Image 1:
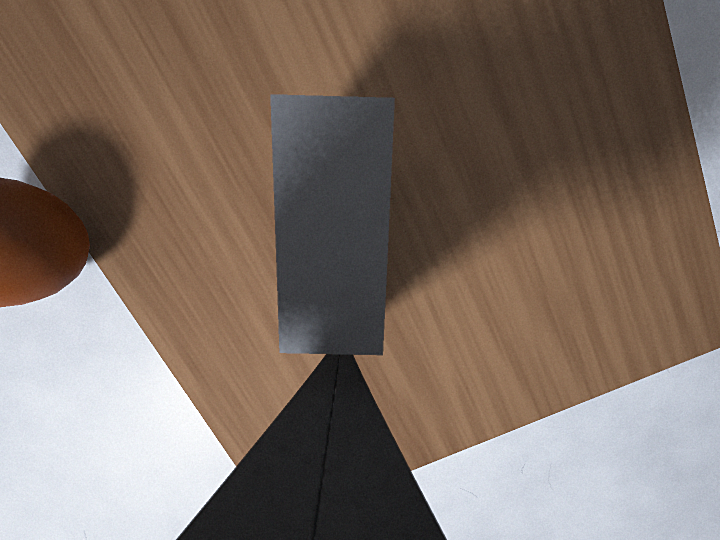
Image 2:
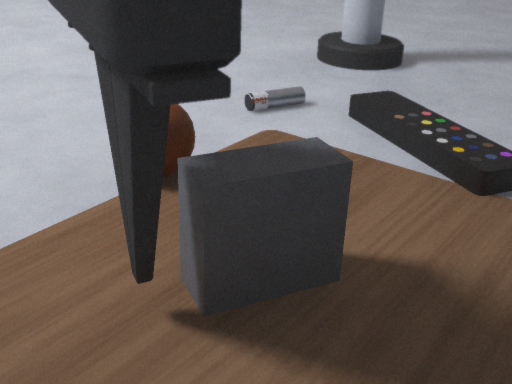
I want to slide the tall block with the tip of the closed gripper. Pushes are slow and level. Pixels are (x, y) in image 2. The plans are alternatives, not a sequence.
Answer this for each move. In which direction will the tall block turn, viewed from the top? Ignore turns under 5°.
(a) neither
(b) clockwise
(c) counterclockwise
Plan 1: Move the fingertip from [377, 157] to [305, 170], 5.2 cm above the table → a
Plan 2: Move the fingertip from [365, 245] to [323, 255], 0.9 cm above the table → a
